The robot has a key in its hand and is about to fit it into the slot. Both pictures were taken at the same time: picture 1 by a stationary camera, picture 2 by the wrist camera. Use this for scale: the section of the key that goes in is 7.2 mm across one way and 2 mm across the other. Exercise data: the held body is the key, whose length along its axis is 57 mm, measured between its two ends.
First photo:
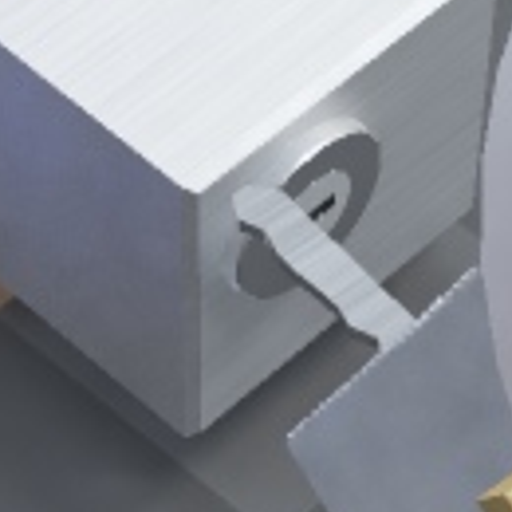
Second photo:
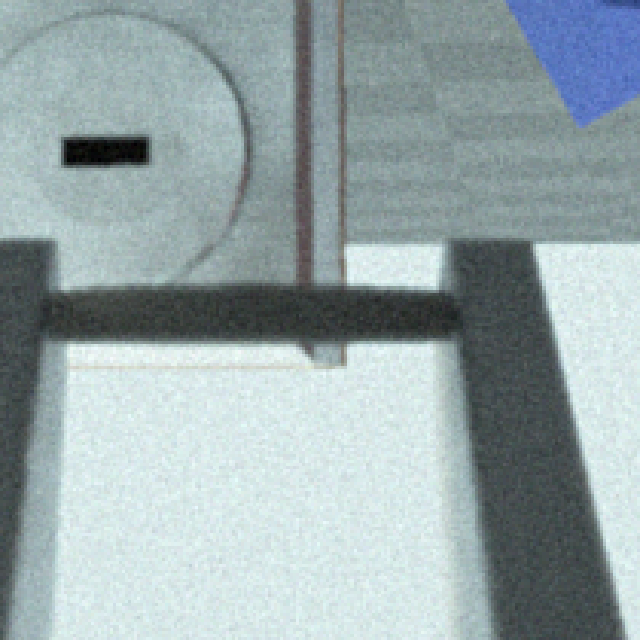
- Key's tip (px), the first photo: (239, 195)
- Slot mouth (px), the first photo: (311, 216)
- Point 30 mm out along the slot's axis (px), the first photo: (498, 362)
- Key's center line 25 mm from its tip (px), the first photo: (383, 336)
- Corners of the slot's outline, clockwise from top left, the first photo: (289, 228), (335, 191), (334, 205), (288, 242)
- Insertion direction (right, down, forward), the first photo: [-0.73, -0.57, 0.38]
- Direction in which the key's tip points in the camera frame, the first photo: [-0.65, -0.63, 0.42]
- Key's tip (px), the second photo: (249, 333)
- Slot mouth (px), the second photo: (106, 151)
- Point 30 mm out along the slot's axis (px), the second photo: (33, 107)
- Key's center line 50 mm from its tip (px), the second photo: (249, 314)
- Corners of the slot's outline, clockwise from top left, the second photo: (61, 136), (151, 135), (150, 166), (61, 167)
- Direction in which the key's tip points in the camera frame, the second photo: [0.00, 0.19, 0.98]
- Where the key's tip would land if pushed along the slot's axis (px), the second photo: (250, 333)
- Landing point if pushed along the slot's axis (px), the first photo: (238, 194)
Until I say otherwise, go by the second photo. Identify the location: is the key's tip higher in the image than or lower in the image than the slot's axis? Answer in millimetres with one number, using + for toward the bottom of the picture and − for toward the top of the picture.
+16
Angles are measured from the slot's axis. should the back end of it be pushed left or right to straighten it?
left
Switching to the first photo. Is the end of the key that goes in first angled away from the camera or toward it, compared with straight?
away
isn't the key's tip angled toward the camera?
no
